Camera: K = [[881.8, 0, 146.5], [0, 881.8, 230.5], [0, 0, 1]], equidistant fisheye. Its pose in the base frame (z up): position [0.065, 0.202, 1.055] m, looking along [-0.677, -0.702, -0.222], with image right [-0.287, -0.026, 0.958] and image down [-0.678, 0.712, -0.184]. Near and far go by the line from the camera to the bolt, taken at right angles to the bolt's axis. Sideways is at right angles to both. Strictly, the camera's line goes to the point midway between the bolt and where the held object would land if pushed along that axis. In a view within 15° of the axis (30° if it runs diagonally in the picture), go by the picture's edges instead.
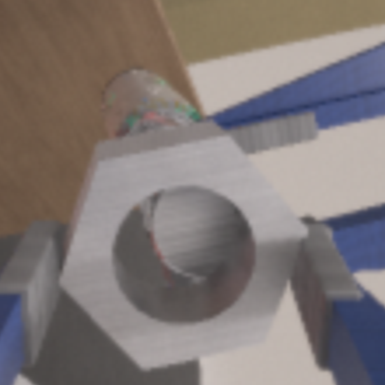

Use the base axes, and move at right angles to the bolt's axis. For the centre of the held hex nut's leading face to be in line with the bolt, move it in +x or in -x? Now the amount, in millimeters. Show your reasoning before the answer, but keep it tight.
Move right ≈ 6.4 mm, along [0.08, -0.31, 0.95]
Move away from the camera ≈ 2.8 mm, along [-0.89, 0.41, 0.21]
x: 6.4 × 0.08 + 2.8 × -0.89 = -2.0 mm
Answer: -x, 2.0 mm
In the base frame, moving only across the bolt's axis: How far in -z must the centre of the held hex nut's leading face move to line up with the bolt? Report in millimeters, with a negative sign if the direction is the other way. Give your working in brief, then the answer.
Move right ≈ 6.4 mm, along [0.08, -0.31, 0.95]
Move away from the camera ≈ 2.8 mm, along [-0.89, 0.41, 0.21]
z: 6.4 × 0.95 + 2.8 × 0.21 = 6.7 mm
Answer: -6.7
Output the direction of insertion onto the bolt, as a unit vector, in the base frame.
[-0.45, -0.86, -0.24]
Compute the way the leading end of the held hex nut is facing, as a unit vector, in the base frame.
[-0.46, -0.86, -0.24]
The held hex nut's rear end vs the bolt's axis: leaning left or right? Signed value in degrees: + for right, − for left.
0
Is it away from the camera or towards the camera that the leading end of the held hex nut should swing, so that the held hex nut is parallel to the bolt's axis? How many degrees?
Towards, 1 degree
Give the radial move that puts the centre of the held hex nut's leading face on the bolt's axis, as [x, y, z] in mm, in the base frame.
[-1.9, -0.9, 6.6]
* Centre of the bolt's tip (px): [207, 223]
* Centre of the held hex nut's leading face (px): [172, 227]
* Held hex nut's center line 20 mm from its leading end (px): [184, 256]
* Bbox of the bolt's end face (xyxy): [152, 169, 262, 276]
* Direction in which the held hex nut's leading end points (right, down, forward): [-0.07, -0.25, 0.96]
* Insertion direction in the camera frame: [-0.08, -0.26, 0.96]
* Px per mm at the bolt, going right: 5.1
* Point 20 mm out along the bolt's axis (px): [224, 253]
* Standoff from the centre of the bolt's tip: 0.5 mm
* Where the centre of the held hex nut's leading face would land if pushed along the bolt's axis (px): [172, 226]
